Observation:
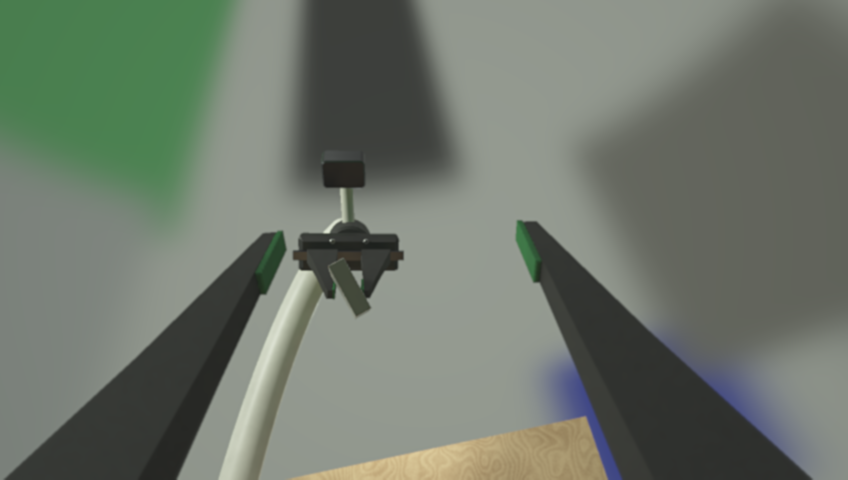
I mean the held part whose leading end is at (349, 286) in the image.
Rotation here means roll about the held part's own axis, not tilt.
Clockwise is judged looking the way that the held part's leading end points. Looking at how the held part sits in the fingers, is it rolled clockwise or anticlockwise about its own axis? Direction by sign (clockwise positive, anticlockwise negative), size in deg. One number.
29

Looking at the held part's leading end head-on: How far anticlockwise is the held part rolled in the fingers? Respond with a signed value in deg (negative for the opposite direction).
29
